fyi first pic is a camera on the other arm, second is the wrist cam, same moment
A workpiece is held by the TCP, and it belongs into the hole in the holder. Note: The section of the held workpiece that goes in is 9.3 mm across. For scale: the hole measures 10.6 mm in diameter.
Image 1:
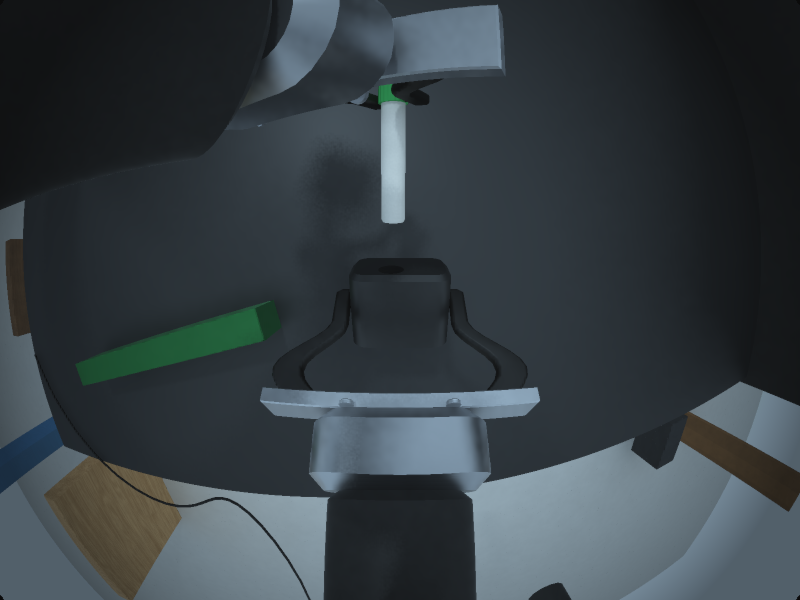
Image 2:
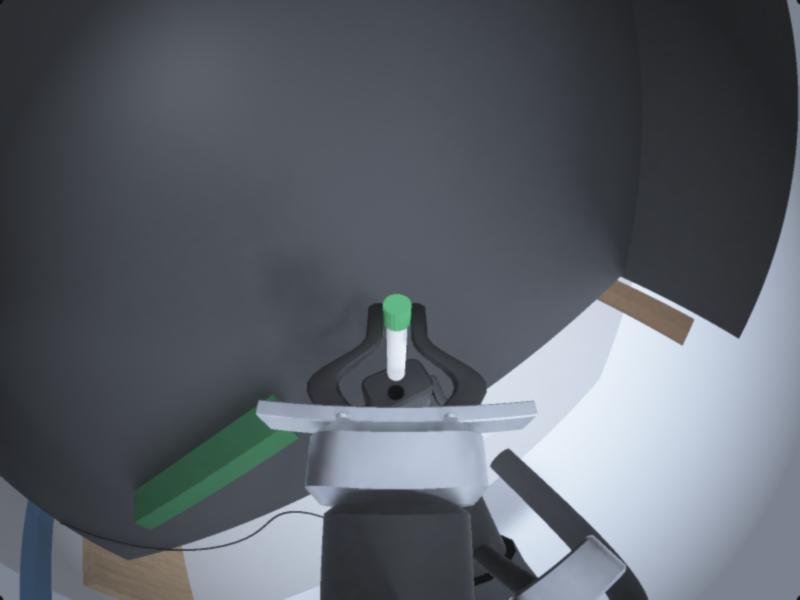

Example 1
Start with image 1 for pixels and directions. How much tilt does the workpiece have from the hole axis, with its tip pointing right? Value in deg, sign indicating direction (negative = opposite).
0
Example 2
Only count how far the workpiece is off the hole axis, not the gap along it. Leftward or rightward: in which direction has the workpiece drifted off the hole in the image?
Rightward
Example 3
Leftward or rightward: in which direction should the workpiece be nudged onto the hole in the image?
Leftward
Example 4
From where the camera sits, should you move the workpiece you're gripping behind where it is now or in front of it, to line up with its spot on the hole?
In front
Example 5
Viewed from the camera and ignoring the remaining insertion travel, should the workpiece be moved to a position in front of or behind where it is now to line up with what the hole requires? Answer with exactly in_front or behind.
in_front
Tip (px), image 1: (393, 221)
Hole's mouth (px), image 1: (391, 269)
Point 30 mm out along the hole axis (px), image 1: (390, 196)
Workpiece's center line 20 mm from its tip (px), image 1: (393, 171)
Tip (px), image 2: (396, 374)
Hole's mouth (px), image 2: (395, 392)
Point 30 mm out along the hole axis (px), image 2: (396, 368)
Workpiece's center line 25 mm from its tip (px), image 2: (396, 349)
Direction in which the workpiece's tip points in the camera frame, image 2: [-0.02, 0.68, 0.74]
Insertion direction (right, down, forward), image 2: [-0.01, 0.67, 0.74]
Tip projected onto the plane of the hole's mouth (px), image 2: (395, 389)
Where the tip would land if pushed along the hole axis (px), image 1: (393, 268)
